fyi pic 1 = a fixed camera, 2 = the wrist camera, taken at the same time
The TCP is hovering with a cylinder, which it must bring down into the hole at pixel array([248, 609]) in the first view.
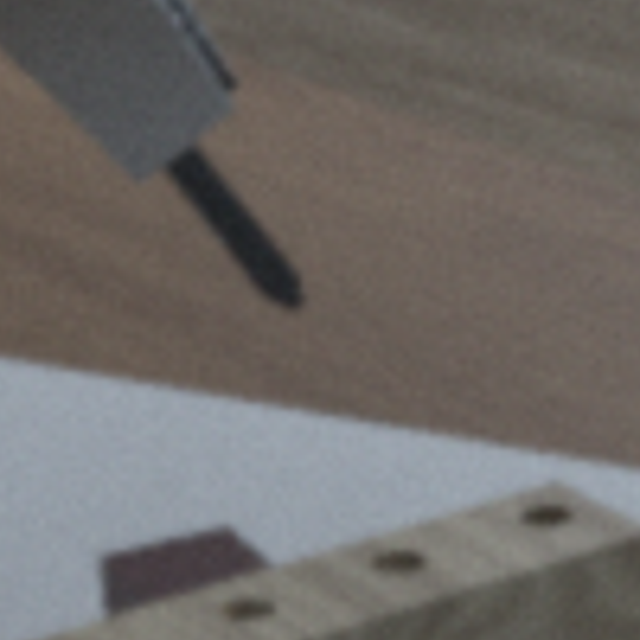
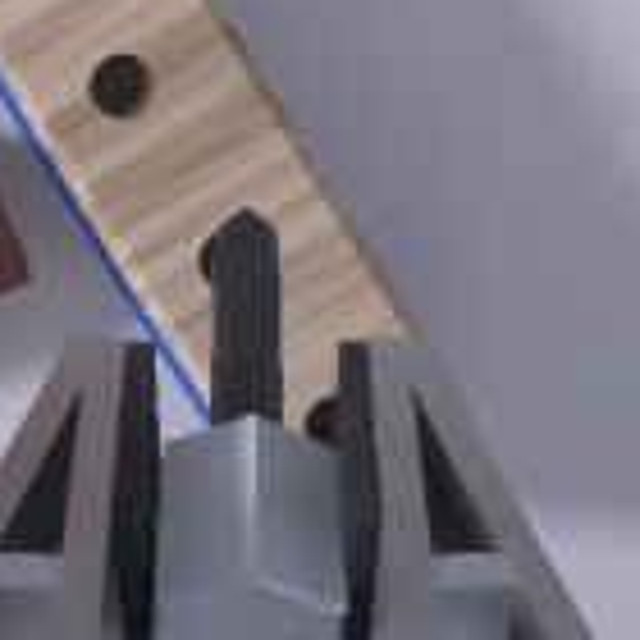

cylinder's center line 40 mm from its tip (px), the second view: (246, 578)

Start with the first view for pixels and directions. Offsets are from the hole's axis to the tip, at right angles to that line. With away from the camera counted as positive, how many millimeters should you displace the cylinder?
-3.8 mm

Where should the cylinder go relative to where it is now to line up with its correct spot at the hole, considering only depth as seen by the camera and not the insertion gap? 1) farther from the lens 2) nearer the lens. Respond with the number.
2
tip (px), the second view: (246, 215)
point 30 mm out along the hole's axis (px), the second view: (276, 312)
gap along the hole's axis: 38.5 mm
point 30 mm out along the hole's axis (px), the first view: (223, 387)
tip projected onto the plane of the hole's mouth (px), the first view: (330, 590)

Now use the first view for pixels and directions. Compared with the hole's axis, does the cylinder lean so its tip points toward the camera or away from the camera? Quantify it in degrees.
toward, 10 degrees
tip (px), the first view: (298, 308)
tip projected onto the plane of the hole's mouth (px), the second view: (193, 168)
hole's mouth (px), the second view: (230, 261)

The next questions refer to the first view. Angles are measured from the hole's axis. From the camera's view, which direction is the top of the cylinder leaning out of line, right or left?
Left

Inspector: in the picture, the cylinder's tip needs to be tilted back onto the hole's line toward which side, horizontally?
Left

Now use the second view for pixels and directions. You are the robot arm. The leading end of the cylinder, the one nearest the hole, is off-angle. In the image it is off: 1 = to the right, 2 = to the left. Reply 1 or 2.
1

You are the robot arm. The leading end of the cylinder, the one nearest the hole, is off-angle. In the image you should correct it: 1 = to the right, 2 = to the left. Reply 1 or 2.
2
